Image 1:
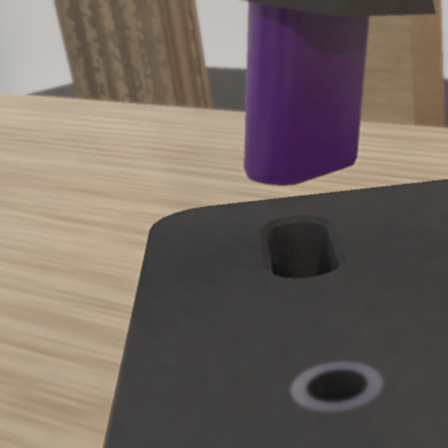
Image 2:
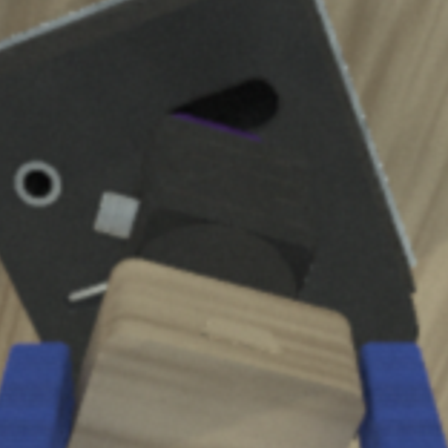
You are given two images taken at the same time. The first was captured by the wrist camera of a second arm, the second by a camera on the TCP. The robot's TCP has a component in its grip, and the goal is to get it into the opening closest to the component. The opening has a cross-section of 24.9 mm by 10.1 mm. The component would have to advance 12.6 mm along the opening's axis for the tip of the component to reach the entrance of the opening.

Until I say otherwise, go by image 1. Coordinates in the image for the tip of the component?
(303, 168)
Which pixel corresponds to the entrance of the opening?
(300, 243)
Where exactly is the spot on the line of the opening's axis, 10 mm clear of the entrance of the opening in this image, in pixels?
(293, 182)
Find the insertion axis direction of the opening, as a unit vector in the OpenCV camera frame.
[0.04, 0.89, 0.45]
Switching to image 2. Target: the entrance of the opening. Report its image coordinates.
(222, 116)
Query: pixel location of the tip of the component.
(213, 142)
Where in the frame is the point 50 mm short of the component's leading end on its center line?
(212, 270)
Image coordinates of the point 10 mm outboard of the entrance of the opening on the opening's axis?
(219, 128)
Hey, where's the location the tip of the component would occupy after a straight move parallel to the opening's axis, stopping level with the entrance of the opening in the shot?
(217, 126)
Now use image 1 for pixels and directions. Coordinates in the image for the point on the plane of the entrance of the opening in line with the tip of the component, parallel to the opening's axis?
(312, 246)
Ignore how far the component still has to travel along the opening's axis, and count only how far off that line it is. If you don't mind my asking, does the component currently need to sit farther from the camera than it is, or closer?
farther
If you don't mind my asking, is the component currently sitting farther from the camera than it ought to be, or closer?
closer
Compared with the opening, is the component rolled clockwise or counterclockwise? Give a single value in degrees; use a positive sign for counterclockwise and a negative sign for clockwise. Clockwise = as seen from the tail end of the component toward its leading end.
-39
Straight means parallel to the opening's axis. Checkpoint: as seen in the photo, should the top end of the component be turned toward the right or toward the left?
left
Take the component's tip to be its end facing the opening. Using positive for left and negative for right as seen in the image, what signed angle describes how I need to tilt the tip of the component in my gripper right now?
-9°
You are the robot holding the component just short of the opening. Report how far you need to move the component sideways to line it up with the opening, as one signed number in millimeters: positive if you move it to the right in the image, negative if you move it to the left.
-1.8 mm
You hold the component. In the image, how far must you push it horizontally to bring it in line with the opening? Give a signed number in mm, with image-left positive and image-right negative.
+1.8 mm
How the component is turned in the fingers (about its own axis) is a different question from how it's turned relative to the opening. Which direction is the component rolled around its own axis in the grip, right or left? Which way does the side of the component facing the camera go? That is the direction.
Left
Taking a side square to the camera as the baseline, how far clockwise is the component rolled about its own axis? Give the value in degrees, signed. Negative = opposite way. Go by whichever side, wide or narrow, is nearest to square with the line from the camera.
33
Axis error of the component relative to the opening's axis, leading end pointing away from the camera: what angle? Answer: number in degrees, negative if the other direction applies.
-1
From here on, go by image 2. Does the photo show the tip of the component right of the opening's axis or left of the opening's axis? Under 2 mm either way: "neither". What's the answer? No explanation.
neither
